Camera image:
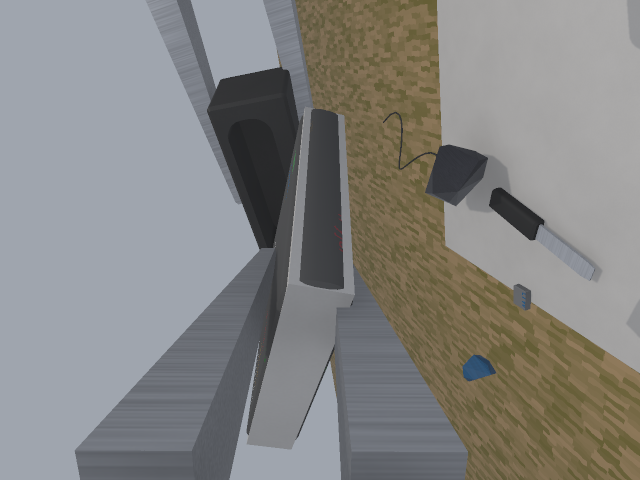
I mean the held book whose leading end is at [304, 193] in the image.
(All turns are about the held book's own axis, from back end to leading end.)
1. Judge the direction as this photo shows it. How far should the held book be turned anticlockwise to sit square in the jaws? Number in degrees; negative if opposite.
12

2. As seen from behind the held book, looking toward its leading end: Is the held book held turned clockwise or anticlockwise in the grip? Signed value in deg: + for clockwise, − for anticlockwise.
12

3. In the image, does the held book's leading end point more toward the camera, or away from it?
Away
